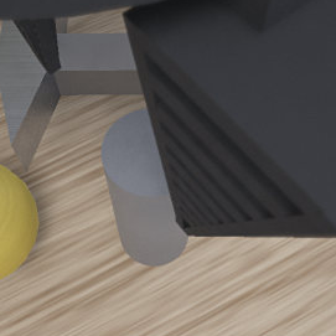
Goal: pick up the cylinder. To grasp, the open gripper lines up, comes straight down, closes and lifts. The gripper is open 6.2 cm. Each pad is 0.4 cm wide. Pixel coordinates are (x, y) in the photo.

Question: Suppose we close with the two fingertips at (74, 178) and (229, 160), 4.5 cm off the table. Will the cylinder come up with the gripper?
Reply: Yes
